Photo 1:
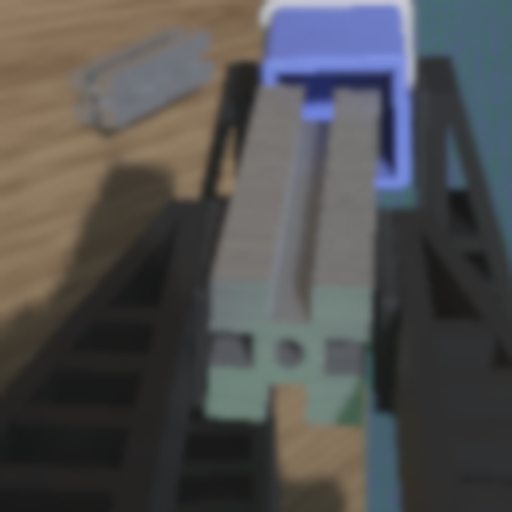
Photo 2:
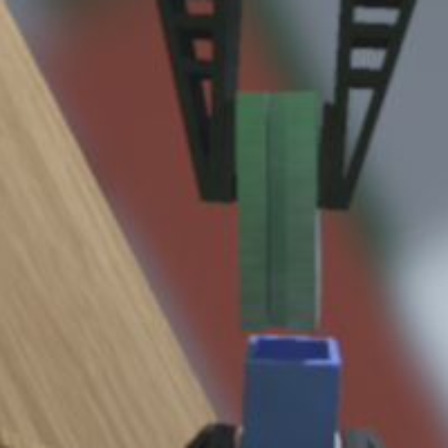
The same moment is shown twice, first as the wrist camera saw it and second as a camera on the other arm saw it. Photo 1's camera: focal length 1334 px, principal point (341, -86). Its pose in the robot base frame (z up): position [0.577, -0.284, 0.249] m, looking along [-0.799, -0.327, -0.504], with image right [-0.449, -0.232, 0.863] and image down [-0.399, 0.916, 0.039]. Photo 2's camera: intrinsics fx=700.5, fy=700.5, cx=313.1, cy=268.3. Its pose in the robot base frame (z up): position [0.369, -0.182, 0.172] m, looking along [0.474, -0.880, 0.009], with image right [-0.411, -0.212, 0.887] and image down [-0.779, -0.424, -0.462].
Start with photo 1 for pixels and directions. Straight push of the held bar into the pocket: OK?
No. Tilt the held bar's back end 2 deg right, pivoting on its tip. Twist it 5 deg counterclockwise, as seen from its back end. Shift the held bar 2.5 mm right. Then push it straight in.

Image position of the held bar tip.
(317, 143)

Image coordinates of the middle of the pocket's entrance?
(336, 126)

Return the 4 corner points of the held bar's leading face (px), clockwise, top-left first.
(260, 84), (379, 92), (372, 200), (256, 192)

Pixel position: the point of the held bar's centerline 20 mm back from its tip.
(306, 220)

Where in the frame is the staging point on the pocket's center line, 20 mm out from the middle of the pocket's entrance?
(335, 196)

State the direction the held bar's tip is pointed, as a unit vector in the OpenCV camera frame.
[0.04, -0.27, 0.96]

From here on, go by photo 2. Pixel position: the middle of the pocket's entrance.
(292, 348)

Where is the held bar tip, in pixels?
(281, 322)

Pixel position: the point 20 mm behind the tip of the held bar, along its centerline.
(281, 225)

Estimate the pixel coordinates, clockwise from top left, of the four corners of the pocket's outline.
(256, 337), (328, 339), (331, 361), (252, 358)

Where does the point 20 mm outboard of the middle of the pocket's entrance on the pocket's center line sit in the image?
(296, 252)

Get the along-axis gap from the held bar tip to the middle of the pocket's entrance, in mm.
5.4

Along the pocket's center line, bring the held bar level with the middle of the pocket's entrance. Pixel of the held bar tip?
(280, 347)

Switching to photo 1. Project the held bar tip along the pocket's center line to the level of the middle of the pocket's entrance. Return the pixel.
(318, 125)
